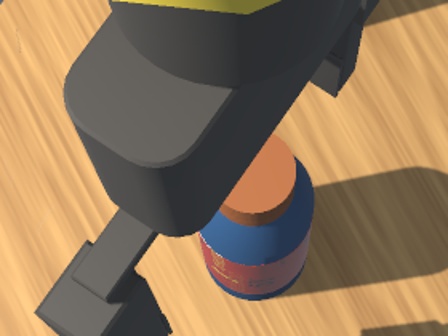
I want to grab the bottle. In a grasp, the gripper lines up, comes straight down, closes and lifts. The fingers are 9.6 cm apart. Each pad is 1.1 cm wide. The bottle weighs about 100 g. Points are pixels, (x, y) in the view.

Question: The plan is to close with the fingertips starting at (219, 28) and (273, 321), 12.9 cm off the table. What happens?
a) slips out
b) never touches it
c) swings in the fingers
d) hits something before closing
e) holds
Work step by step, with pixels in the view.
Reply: Way in: clear.
Between the pads: nothing. They close 0.8 cm short of it.
Answer: b
